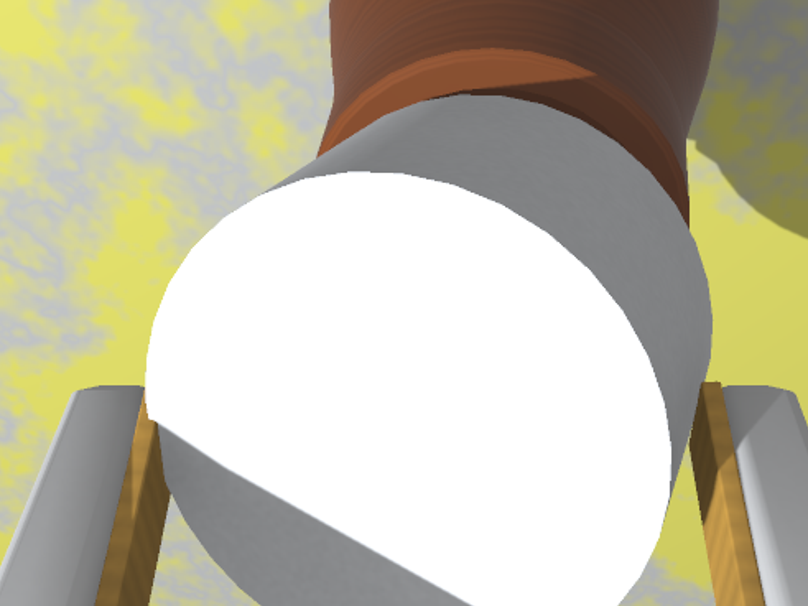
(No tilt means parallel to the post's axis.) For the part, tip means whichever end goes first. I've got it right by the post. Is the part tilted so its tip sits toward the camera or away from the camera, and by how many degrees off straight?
Tip away from the camera, 16°

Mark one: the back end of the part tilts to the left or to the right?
left

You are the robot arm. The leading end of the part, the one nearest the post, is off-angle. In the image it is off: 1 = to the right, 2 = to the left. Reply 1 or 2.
1

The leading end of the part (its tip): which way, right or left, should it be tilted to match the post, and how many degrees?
Left, 13°

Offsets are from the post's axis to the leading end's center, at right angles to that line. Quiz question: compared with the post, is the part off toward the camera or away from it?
Away from it

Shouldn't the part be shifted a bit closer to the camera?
Yes

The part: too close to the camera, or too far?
Too far
